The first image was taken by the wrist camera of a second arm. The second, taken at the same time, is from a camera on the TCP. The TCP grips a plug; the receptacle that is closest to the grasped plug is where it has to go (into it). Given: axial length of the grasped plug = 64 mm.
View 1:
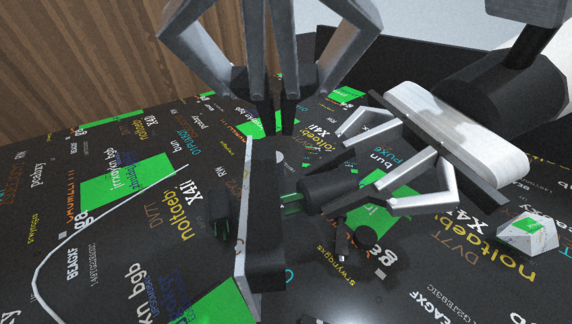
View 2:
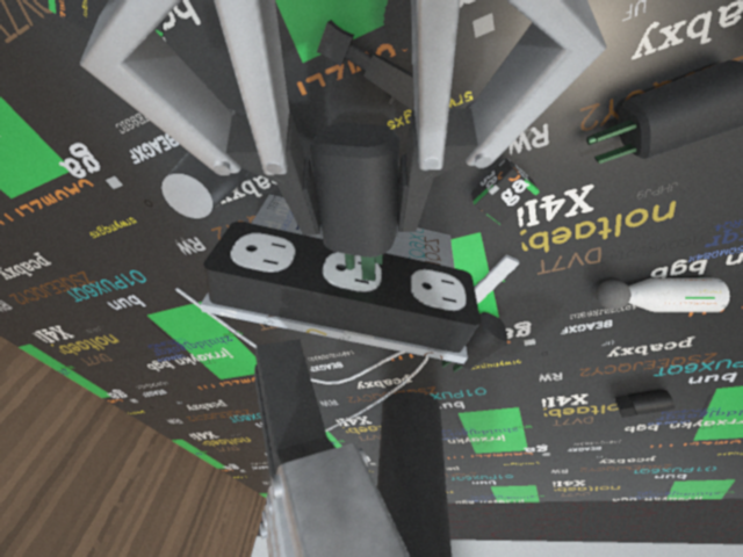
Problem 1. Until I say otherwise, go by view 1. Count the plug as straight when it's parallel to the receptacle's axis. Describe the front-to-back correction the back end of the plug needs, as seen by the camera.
Leaning toward the camera
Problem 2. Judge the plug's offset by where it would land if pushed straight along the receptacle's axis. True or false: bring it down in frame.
False
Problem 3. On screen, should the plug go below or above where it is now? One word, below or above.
above
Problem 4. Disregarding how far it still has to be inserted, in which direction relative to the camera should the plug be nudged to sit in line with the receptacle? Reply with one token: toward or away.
away
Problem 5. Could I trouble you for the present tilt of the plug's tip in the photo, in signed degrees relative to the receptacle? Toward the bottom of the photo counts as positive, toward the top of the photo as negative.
+10°
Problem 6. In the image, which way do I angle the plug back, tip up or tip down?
Tip up
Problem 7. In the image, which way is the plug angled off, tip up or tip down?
Tip down
